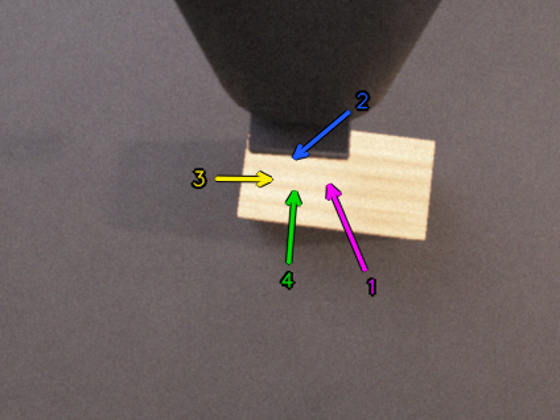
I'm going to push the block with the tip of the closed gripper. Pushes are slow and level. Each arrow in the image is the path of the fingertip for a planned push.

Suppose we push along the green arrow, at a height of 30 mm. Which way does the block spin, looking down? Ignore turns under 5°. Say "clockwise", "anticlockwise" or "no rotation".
clockwise

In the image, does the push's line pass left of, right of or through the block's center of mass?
Left of it

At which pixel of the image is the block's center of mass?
(333, 183)
